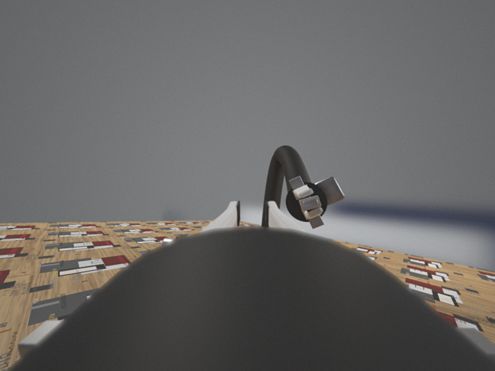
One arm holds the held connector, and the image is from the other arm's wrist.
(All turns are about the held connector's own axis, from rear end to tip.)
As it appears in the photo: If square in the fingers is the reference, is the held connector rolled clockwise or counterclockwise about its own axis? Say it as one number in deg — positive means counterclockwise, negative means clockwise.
-8

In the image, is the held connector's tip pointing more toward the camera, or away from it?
Toward

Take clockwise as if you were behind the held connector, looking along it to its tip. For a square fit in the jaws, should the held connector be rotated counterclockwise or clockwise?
Clockwise
